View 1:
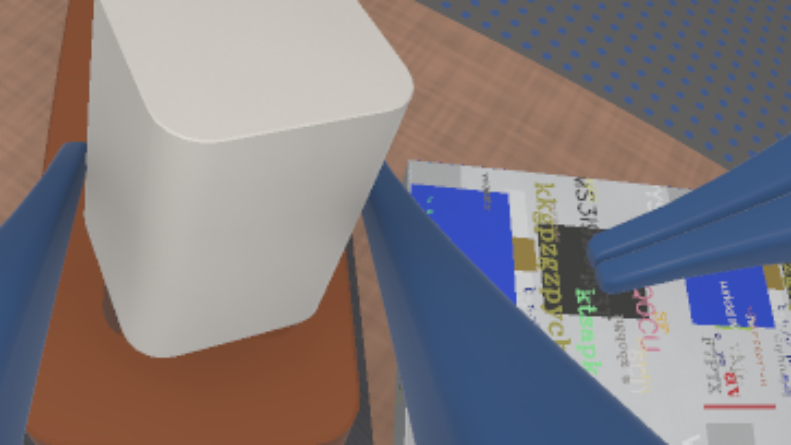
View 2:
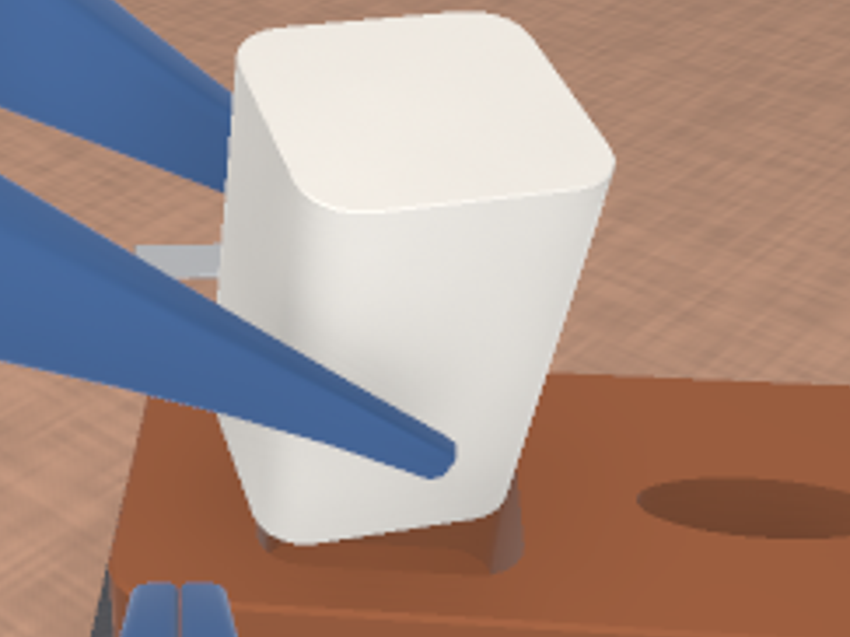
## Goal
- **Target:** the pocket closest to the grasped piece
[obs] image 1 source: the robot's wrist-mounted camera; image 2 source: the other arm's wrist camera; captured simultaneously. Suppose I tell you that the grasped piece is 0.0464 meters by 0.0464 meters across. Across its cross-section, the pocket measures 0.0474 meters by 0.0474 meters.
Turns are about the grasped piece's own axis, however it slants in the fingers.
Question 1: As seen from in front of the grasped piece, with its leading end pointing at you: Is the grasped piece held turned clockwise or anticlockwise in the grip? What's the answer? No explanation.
clockwise
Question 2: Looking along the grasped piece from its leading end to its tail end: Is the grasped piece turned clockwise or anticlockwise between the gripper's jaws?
clockwise
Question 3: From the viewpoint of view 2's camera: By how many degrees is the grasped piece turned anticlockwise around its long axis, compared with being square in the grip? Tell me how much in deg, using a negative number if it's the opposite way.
+21
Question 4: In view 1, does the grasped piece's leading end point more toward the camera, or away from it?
away
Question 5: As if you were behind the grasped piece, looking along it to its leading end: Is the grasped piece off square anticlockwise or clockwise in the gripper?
anticlockwise
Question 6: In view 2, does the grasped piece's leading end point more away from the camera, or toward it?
away
